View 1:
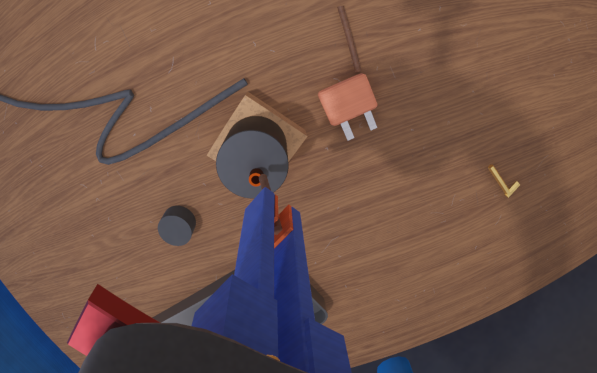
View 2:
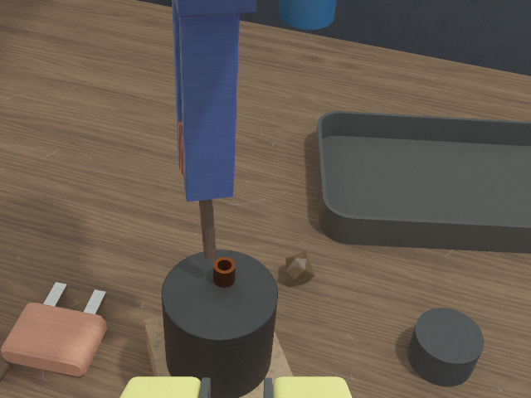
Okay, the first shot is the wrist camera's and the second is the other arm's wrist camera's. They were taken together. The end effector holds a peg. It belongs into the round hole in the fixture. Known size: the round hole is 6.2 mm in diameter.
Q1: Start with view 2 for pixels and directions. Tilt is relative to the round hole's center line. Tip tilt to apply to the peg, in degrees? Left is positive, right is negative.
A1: +4°

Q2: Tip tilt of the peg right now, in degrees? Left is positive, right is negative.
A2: -4°

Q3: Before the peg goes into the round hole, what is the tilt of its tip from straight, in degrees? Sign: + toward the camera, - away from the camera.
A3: +9°

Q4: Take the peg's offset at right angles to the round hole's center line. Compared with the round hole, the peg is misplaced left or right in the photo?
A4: Left

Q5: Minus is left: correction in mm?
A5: 6 mm
